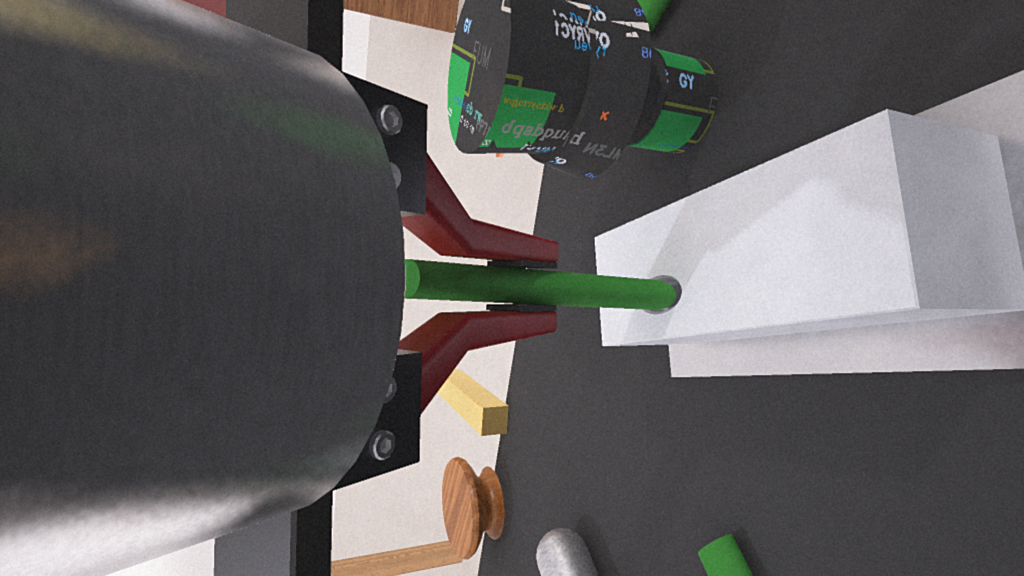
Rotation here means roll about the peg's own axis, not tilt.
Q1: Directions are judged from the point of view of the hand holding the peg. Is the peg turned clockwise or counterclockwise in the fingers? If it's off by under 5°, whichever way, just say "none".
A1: none

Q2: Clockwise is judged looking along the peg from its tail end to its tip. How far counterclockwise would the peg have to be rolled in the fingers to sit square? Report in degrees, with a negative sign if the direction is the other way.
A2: 0
